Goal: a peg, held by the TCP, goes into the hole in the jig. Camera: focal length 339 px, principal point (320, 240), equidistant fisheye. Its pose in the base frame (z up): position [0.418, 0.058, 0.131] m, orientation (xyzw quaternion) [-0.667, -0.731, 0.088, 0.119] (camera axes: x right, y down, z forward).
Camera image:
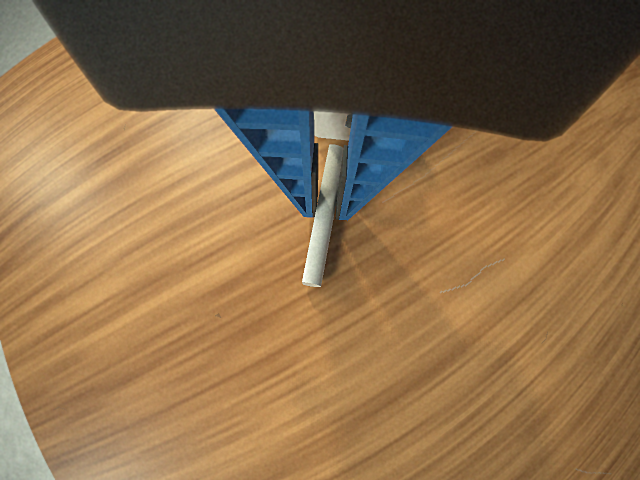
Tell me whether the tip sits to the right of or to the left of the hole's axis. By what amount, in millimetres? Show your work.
Tip at (334, 150), hole at (353, 121)
Gap along the axis ≈ 9.8 mm
Pushed straight in, it lands at (336, 131)
Its miss has a component of 17.2 px left
Scale that way ≈ 2.36 px/mm
Offset = 17.2 / 2.36 = 7.3 mm
So: 7.3 mm left
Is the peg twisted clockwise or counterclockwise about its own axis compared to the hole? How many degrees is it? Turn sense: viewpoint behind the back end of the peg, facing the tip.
3 degrees counterclockwise
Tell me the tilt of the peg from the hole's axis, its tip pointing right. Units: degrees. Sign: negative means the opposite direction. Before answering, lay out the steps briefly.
Tip at (334, 150)
50 mm back along its center line: (312, 265)
If it were straight, that would be at (326, 267)
The difference has a component of 14.2 px left
At about 2.7 px/mm, that's 14.2 / 2.7 = 5.3 mm
Its back end leans asin(5.3 / 50) = 6° that way, so its tip points right
So: 6
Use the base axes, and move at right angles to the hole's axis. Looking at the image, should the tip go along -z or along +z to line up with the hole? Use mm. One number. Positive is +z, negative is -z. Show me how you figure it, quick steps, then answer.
Move right ≈ 7.3 mm, along [-0.01, 1.00, 0.09]
Move to the far side ≈ -7.9 mm, along [0.00, 0.09, -1.00]
z: 7.3 × 0.09 + -7.9 × -1.0 = 8.6 mm
So: 8.6
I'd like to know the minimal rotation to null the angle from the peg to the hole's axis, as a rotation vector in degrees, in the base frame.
[0, -2, 6]
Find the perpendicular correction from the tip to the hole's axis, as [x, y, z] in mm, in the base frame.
[0.0, 6.5, 8.5]
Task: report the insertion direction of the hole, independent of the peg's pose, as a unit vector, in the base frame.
[-1.00, -0.01, 0.00]
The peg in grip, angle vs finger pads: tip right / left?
Right
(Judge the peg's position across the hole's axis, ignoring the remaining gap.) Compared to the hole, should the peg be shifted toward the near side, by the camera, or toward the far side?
Toward the near side, 7.9 mm.
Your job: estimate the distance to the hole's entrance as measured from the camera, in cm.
14.3 cm
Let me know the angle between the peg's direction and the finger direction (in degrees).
92
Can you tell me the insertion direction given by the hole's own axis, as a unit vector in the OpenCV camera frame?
[0.08, -0.95, 0.29]
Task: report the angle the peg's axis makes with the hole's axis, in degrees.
6
